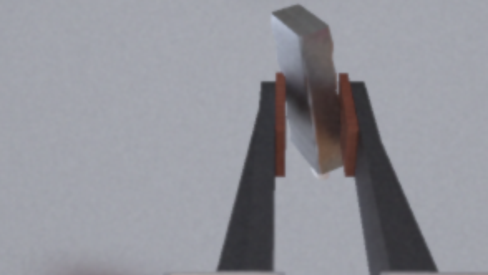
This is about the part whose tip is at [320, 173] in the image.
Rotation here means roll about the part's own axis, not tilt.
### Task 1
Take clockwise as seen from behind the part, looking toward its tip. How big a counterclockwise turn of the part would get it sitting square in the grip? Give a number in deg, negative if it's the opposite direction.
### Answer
-24

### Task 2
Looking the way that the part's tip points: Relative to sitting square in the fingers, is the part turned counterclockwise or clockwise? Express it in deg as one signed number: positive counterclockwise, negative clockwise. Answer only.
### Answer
+24

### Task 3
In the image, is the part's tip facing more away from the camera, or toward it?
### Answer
away

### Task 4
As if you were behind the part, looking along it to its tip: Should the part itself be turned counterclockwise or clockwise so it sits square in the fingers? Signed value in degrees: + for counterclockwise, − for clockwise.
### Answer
-24
